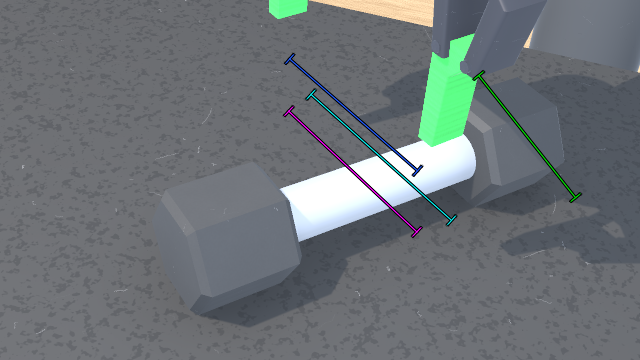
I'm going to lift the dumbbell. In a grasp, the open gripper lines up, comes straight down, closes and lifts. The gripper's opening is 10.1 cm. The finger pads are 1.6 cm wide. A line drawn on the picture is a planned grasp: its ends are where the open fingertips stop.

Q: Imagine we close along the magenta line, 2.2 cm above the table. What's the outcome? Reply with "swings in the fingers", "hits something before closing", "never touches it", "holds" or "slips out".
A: holds
